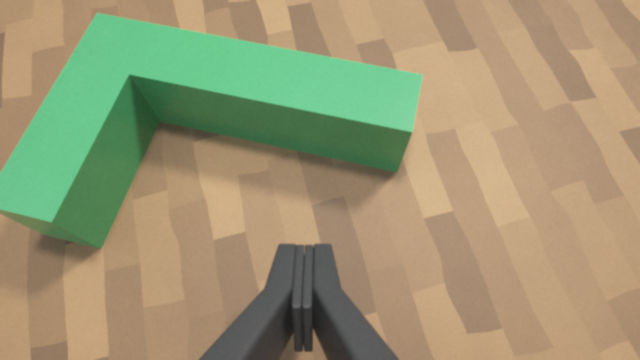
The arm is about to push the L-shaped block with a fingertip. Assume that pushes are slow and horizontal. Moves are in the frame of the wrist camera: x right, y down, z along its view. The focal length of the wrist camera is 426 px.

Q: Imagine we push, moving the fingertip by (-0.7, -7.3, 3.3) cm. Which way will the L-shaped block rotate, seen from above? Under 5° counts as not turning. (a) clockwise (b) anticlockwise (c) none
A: b
